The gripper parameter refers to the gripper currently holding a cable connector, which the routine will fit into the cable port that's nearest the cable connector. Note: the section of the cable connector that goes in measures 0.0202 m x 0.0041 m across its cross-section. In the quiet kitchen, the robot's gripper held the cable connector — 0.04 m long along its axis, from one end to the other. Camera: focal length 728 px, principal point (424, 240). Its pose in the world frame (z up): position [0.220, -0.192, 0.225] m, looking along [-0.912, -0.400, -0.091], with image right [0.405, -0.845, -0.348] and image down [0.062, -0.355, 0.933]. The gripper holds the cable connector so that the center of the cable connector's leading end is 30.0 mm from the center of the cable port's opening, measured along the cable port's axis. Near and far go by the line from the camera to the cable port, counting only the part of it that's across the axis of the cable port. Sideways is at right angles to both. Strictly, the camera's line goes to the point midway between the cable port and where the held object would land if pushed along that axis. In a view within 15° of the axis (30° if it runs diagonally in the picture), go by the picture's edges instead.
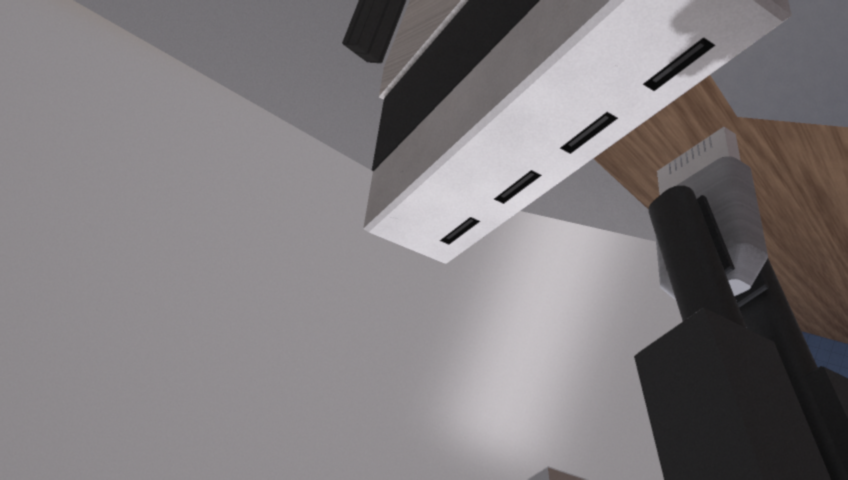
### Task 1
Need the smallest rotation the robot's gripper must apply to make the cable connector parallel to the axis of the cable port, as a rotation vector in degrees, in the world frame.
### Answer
[1, -1, -1]
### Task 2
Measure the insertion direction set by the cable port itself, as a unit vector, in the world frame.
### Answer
[-0.51, 0.00, -0.86]
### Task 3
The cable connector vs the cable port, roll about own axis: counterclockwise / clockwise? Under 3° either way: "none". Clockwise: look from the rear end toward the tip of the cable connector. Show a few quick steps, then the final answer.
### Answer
Across its tip, its midline runs from (662, 173) to (729, 129)
Matched to the cable port, that would run from (662, 173) to (729, 129)
So it's rolled about 0°
So: none
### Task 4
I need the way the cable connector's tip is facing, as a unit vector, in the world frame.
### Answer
[-0.53, -0.03, -0.85]
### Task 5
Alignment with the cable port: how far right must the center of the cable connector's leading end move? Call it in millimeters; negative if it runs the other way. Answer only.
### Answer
-1.3
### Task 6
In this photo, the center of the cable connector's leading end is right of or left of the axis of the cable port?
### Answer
Right
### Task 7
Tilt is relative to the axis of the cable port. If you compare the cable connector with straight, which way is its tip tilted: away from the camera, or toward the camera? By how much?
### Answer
Away from the camera, 2 degrees
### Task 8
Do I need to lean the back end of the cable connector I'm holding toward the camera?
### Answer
No.
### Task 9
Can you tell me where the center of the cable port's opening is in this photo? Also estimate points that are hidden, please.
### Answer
(677, 65)
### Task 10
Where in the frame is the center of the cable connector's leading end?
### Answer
(694, 152)
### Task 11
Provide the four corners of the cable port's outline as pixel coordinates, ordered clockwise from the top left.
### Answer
(642, 84), (703, 36), (716, 45), (654, 91)
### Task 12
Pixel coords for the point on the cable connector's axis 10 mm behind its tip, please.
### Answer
(699, 184)
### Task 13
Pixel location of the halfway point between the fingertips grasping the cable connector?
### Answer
(701, 219)
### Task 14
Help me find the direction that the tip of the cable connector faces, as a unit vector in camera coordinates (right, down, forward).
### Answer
[0.11, -0.82, 0.57]
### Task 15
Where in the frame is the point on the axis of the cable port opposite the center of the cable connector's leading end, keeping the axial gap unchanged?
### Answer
(689, 153)
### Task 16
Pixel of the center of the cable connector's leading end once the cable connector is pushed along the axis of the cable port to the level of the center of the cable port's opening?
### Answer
(682, 64)
